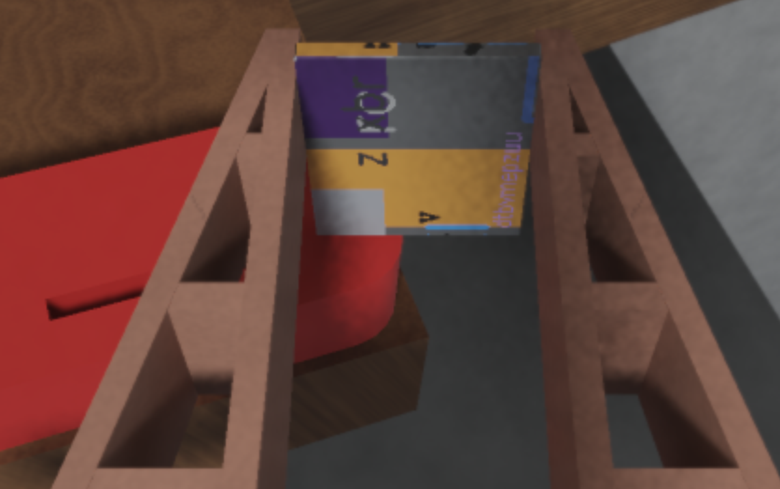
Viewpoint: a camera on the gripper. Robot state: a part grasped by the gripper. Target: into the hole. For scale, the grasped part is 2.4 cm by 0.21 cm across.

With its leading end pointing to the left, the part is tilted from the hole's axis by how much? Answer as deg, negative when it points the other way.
-4

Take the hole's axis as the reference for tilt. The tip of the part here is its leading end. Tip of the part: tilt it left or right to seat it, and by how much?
Left by 4°

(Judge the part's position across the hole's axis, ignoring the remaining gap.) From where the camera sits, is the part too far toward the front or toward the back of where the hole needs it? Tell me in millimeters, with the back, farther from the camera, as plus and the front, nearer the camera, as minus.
+5.3 mm

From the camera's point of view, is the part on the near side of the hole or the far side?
The far side.

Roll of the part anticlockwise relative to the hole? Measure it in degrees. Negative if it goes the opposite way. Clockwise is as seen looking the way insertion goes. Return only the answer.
-20
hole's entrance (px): (158, 280)
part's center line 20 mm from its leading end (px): (417, 125)
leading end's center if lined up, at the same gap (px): (157, 275)
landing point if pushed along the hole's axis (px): (417, 233)
